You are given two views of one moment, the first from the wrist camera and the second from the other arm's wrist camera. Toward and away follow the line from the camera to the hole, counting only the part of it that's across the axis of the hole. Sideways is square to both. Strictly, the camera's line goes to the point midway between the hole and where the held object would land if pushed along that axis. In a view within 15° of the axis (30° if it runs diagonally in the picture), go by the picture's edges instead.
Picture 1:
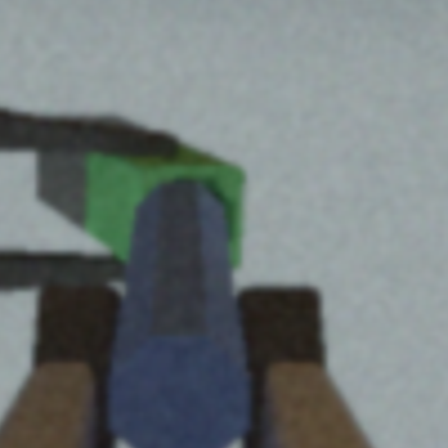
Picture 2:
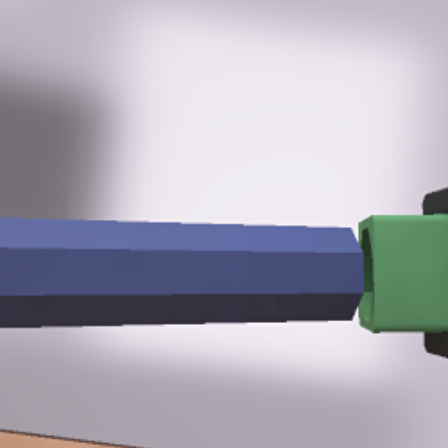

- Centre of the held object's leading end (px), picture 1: (179, 224)
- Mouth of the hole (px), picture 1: (192, 220)
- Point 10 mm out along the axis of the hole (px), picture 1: (217, 233)
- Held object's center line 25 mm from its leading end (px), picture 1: (179, 264)
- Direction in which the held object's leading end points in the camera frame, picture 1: [0.00, -0.24, 0.97]
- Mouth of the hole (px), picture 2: (365, 274)
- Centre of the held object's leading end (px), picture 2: (343, 274)
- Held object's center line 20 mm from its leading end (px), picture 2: (191, 274)
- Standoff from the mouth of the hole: 3.3 mm
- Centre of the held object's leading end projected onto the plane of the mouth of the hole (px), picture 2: (368, 274)
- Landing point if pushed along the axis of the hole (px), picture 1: (171, 220)

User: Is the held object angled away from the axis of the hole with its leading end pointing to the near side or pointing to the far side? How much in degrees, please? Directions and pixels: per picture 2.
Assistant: 18° to the far side

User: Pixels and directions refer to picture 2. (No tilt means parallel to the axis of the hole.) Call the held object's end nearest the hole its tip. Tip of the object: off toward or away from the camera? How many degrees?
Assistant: Away, 18°

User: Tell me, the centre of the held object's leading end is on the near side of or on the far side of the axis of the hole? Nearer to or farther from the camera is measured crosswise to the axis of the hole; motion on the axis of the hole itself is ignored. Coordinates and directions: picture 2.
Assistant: Near side

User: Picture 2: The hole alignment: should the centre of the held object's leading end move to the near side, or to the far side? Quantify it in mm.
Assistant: 3.1 mm to the far side
